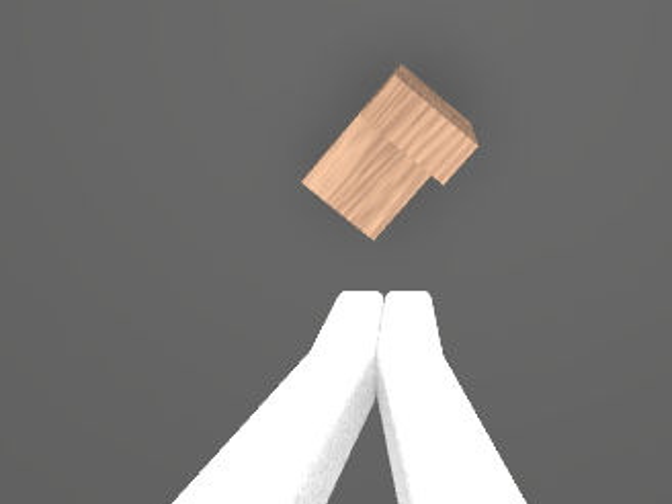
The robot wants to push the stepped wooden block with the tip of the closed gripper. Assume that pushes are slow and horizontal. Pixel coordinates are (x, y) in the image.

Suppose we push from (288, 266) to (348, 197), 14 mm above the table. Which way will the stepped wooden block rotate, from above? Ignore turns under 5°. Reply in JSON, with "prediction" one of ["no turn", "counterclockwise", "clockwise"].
{"prediction": "no turn"}
